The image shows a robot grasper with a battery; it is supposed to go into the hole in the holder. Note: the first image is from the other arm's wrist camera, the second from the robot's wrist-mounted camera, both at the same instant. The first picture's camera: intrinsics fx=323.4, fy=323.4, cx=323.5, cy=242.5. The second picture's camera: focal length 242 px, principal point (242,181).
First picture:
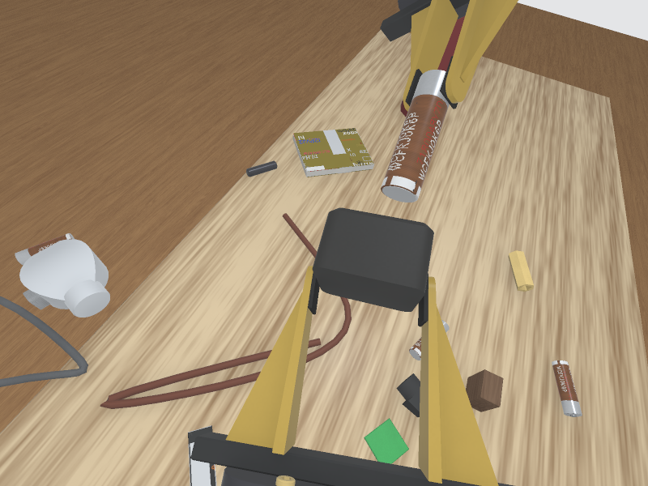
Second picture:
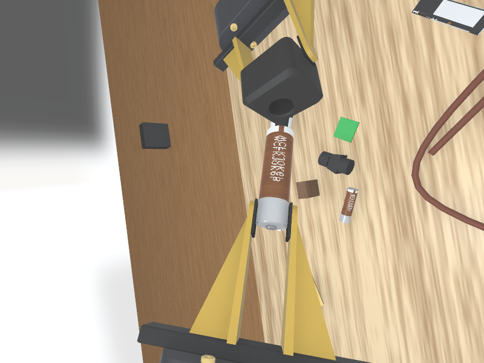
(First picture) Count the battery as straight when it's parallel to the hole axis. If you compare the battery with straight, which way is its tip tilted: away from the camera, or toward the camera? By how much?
Away from the camera, 10 degrees
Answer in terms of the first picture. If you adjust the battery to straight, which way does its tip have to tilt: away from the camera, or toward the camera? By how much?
Toward the camera, 10 degrees
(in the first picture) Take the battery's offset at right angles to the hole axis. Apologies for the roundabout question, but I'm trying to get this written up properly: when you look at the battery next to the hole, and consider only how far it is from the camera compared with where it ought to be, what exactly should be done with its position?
Move it farther from the camera
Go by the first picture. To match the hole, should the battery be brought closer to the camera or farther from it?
Farther
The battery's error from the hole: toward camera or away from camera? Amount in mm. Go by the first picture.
Toward camera, 3 mm.
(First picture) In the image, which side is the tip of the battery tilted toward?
Left
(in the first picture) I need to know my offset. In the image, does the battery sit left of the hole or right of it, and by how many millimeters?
Right of it, 1 mm
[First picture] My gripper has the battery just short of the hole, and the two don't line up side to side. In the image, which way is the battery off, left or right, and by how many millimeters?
Right, 1 mm
